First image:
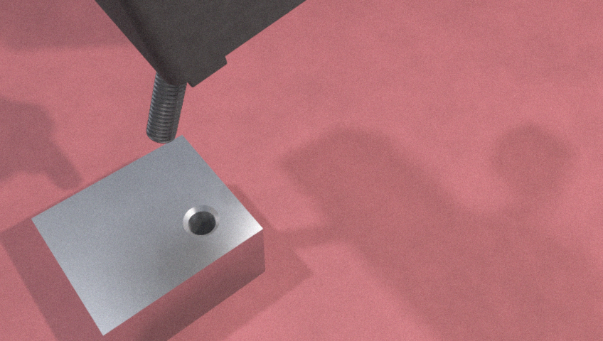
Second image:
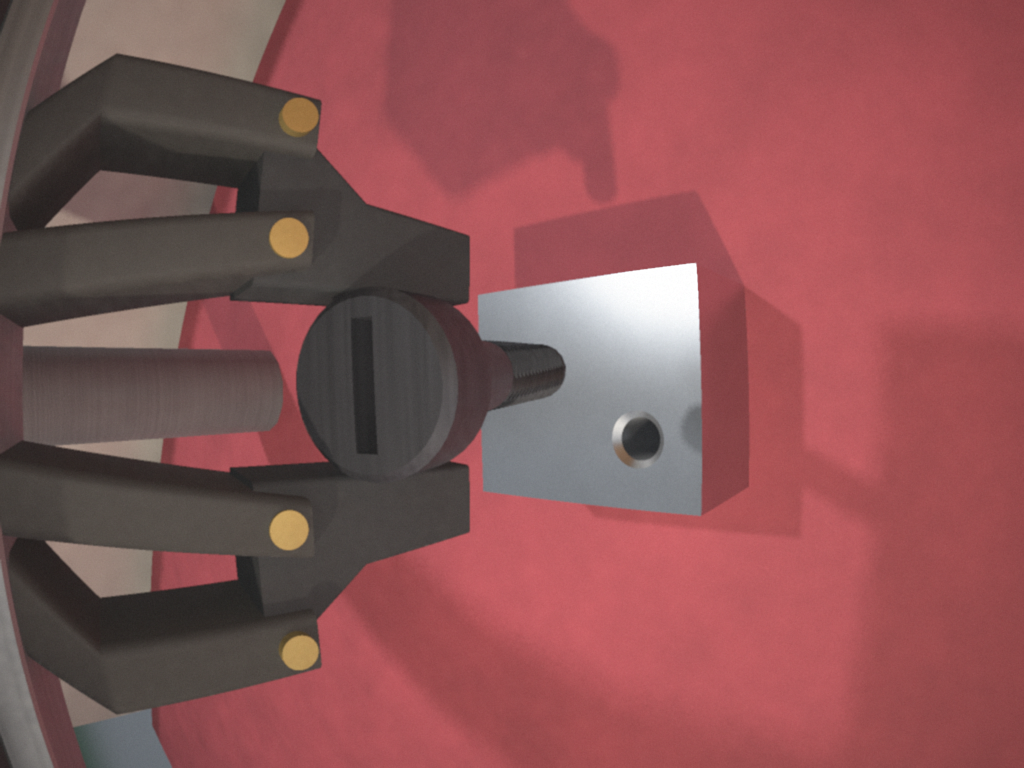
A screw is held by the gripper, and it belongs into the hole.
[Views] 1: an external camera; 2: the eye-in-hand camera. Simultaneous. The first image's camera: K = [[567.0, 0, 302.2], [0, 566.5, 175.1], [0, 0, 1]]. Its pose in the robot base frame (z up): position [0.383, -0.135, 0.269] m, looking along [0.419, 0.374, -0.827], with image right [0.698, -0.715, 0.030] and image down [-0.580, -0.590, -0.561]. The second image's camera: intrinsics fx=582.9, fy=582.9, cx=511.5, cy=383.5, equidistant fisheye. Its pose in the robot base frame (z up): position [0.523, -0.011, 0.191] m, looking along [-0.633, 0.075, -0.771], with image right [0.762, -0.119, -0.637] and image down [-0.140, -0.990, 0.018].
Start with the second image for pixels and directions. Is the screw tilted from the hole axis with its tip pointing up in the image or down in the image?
Up
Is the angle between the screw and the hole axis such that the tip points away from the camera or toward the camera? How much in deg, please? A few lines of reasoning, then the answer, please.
If it were straight, the screw would be seen about 37° from end-on
It's seen about 18° from end-on
Its back end leans 37 - 18 = 19° toward the camera, so its tip points away from the camera
Answer: Away, 19°
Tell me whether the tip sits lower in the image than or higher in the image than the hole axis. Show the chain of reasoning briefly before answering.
Tip at (540, 370), hole at (637, 439)
Gap along the axis ≈ 44.0 mm
Pushed straight in, it lands at (634, 371)
Its miss has a component of 68.6 px up in the image
Scale that way ≈ 3.58 px/mm
Offset = 68.6 / 3.58 = 19.2 mm
Answer: Higher
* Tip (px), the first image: (160, 133)
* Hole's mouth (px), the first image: (201, 220)
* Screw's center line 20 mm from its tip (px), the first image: (168, 95)
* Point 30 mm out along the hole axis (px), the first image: (192, 184)
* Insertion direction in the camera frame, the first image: [-0.03, 0.56, 0.83]
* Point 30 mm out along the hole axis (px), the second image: (579, 451)
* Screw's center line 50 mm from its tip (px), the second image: (430, 380)
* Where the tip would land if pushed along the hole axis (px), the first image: (177, 192)
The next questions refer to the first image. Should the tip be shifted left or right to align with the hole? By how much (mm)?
Right, 7.1 mm
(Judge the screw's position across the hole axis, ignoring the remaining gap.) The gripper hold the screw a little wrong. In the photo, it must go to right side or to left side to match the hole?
Right side
